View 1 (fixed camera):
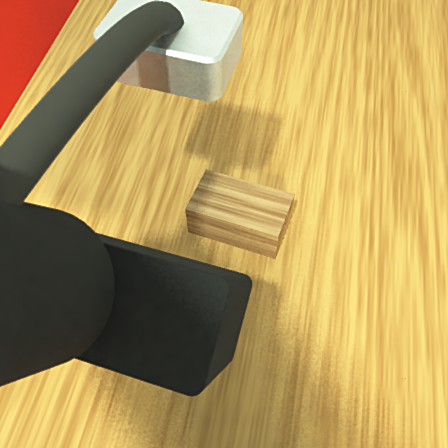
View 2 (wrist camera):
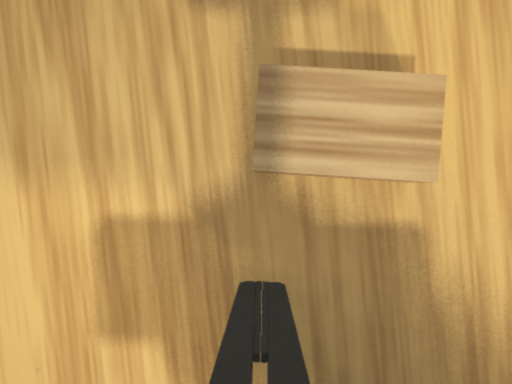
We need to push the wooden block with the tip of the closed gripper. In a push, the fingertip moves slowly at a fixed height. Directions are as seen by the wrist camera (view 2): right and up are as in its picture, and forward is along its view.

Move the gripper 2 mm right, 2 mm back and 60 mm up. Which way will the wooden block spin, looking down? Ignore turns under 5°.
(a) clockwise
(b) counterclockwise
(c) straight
a

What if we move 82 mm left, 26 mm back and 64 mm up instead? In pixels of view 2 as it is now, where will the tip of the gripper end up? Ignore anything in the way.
[1, 105]
